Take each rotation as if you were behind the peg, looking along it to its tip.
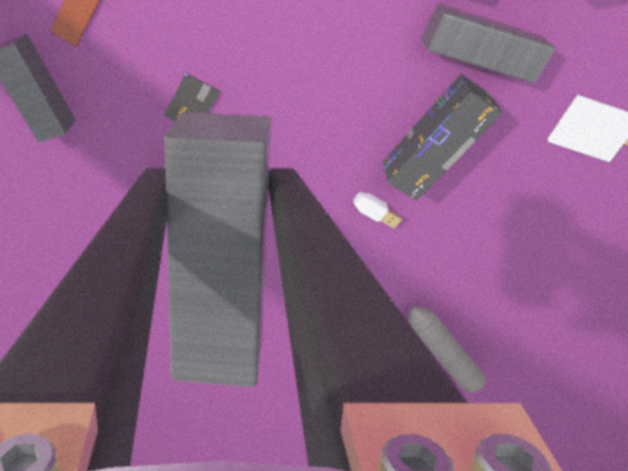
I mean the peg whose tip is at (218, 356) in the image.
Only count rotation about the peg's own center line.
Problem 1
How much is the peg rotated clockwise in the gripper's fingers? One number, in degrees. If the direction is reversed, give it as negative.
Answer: 7.3
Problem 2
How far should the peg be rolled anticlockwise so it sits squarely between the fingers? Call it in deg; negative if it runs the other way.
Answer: 7.3
